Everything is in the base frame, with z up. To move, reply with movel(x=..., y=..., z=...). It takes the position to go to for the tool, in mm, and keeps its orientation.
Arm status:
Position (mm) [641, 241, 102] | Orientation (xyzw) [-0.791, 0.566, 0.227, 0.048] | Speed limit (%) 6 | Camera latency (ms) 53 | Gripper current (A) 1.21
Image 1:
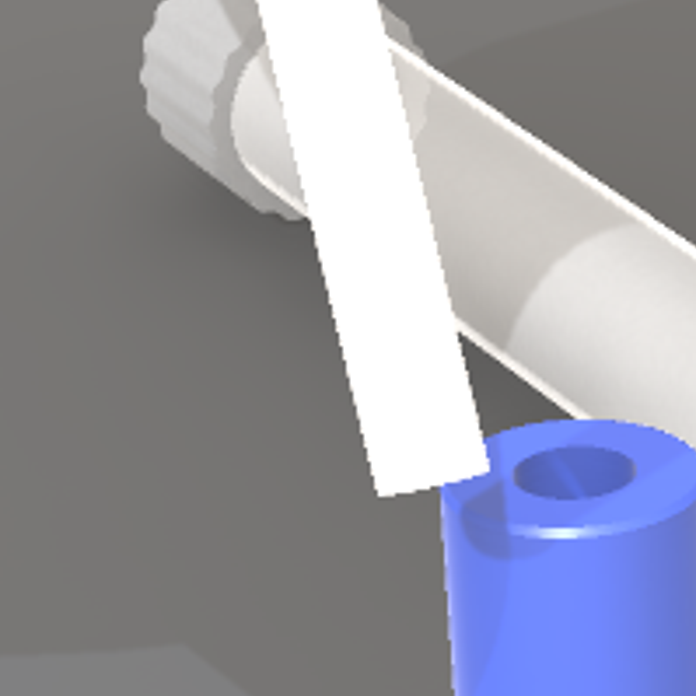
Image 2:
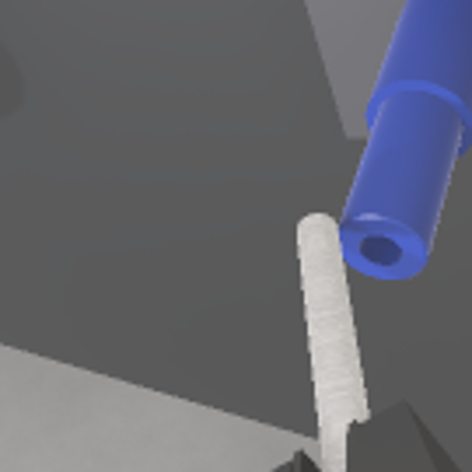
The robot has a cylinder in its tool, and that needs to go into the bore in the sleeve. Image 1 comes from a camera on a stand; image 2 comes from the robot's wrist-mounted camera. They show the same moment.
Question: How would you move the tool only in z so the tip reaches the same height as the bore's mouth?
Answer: movel(x=641, y=241, z=99)
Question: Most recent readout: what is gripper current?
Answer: 1.21 A
